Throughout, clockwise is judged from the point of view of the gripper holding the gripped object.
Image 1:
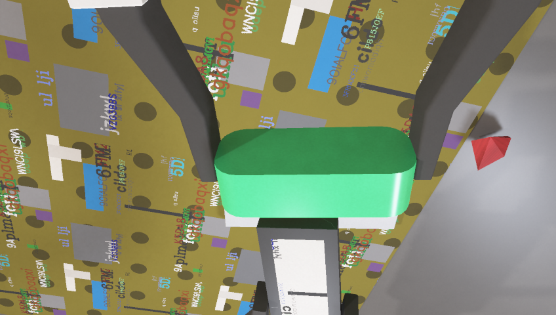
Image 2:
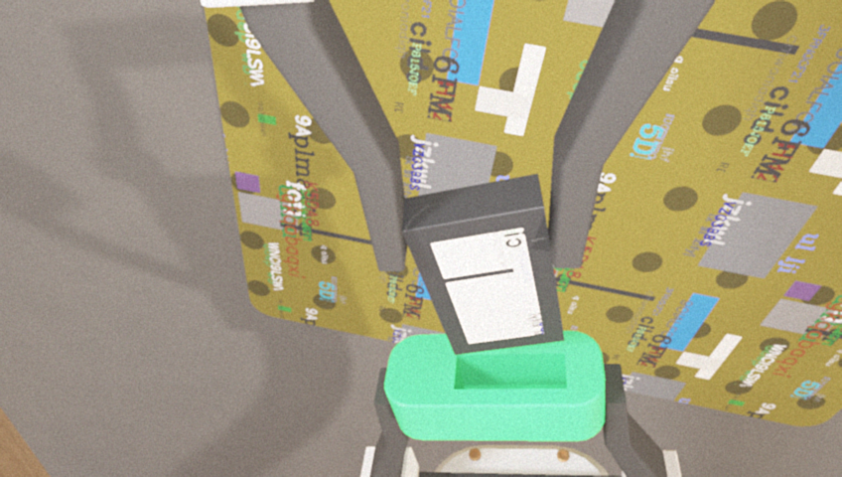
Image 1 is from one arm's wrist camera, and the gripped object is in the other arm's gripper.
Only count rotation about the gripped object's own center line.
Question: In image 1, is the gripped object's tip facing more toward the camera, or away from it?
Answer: toward

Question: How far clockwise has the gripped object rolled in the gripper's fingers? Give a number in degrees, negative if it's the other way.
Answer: -3
